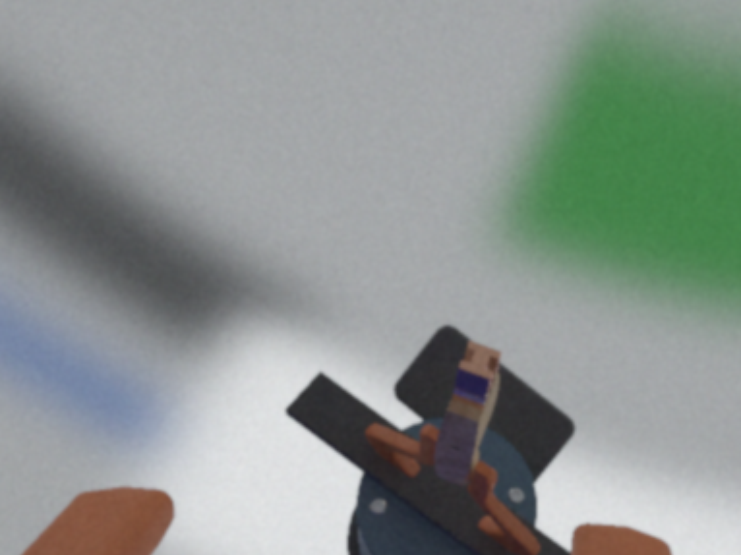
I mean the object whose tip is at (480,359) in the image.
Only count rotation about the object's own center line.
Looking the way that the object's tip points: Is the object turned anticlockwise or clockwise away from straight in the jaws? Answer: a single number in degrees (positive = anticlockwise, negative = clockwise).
-16
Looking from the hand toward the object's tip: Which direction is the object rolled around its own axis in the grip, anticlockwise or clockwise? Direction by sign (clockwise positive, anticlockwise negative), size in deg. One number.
+16
